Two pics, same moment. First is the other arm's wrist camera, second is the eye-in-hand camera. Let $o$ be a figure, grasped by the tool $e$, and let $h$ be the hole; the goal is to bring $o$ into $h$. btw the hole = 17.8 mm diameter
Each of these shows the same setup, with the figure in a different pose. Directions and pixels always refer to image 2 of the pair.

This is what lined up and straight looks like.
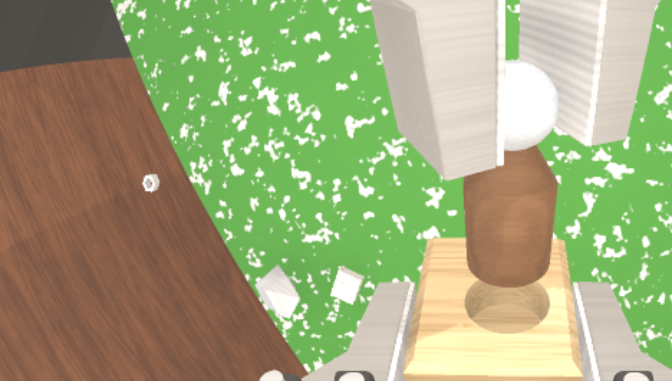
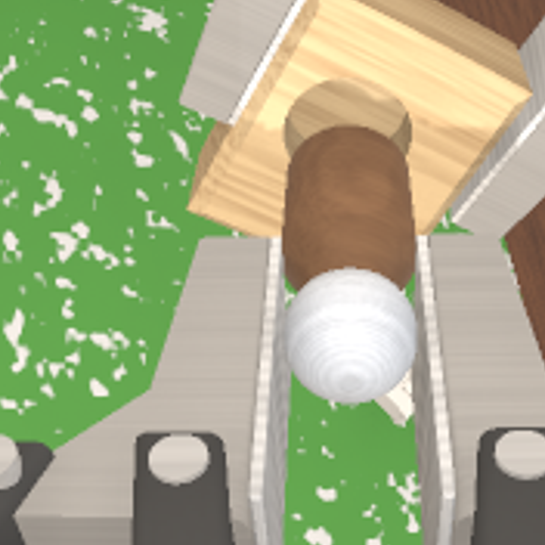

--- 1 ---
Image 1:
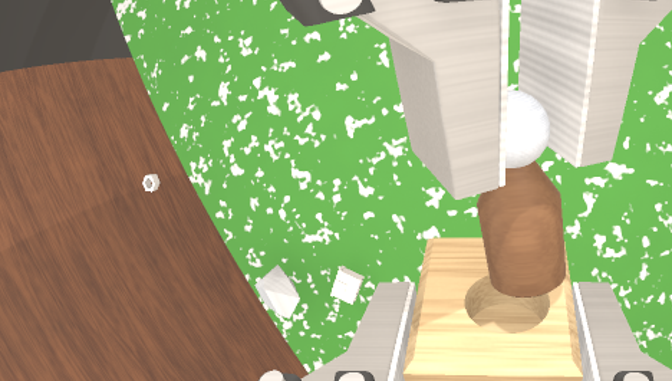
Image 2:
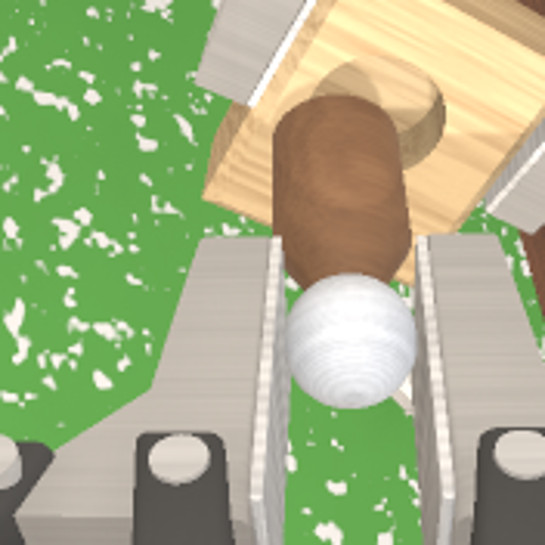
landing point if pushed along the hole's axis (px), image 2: [334, 124]
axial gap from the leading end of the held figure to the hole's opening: 4.0 mm

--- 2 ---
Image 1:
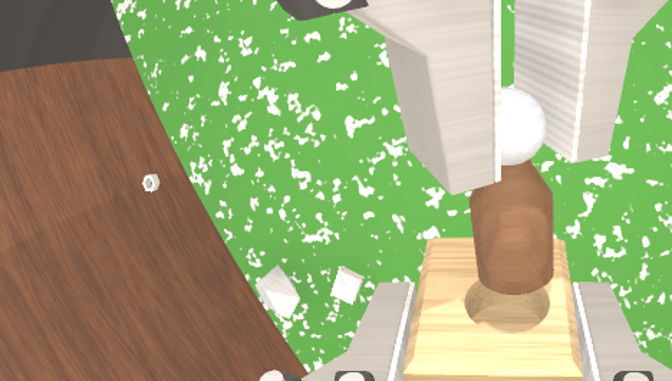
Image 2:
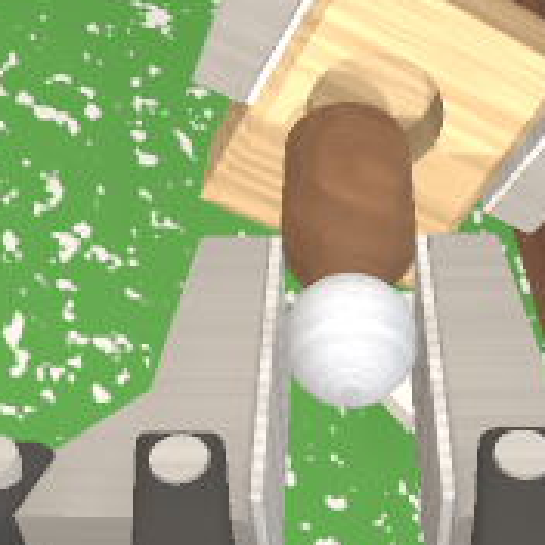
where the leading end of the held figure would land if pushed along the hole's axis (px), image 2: [346, 134]
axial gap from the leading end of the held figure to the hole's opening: 4.0 mm

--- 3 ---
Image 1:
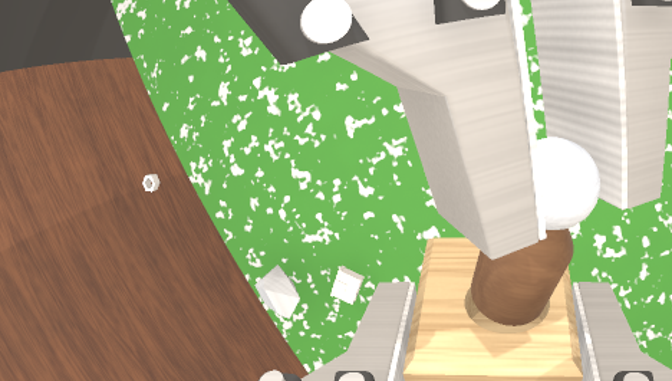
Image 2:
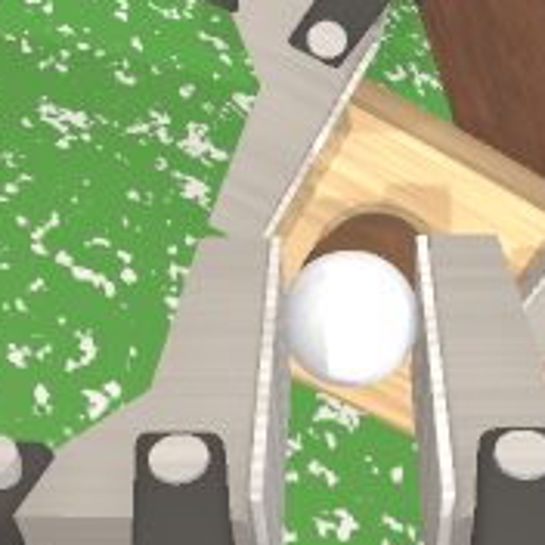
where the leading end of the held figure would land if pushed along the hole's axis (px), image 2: [375, 262]
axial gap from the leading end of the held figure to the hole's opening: 2.3 mm

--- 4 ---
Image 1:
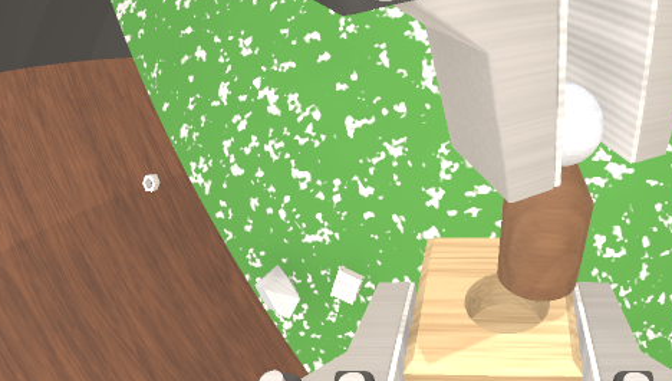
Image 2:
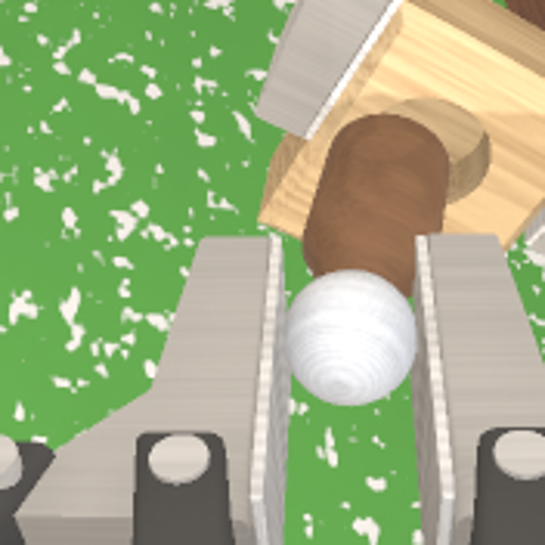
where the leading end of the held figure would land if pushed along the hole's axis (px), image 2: [390, 134]
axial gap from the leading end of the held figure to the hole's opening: 7.3 mm

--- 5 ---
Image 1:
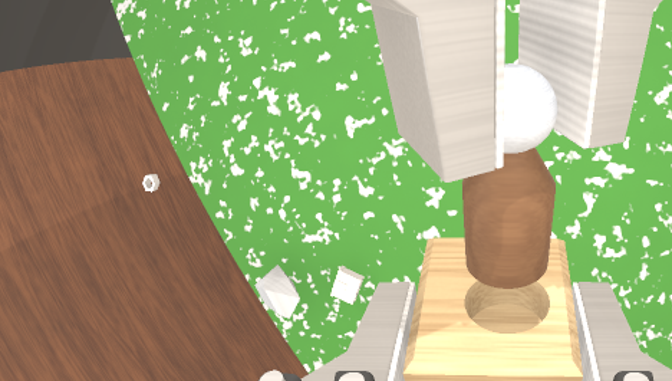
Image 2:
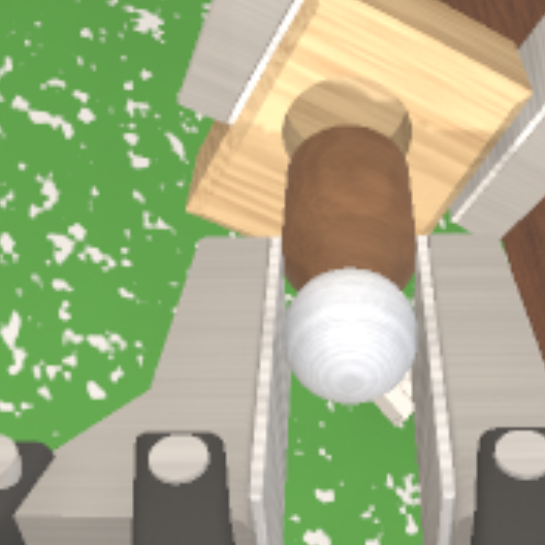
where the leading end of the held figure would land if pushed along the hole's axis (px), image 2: [347, 137]
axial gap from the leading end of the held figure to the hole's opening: 10.2 mm
